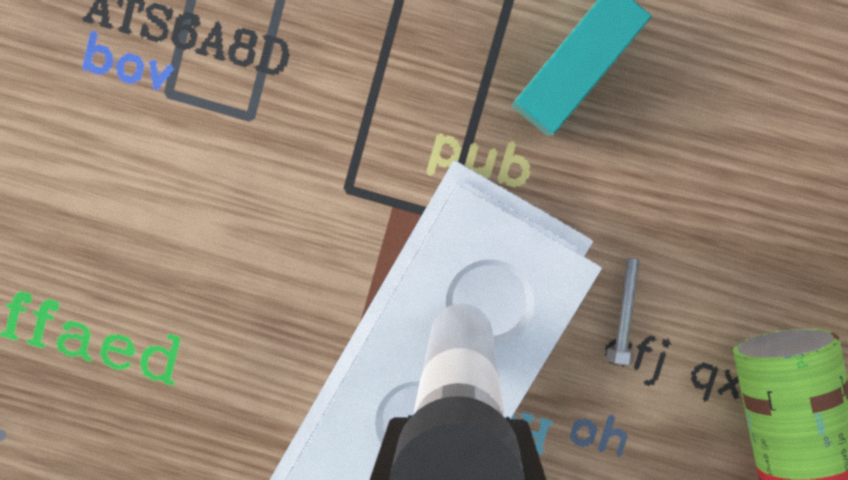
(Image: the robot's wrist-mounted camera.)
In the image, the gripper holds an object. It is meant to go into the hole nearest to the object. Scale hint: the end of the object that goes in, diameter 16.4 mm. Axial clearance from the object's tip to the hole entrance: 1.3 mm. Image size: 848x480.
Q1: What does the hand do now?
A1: Move the object 7 mm right and 8 mm up in the image. Then guide it straight in.
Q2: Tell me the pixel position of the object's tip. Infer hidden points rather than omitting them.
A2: (461, 333)
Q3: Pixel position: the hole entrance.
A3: (489, 303)
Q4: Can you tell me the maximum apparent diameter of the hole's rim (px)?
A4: 75 px
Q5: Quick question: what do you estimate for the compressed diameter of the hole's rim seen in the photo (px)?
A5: 74 px
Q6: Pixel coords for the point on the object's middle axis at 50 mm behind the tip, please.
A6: (460, 383)
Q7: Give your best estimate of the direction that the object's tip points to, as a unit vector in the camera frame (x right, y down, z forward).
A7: [0.05, -0.10, 0.99]
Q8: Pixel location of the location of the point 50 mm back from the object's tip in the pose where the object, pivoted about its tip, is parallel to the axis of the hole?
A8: (462, 383)
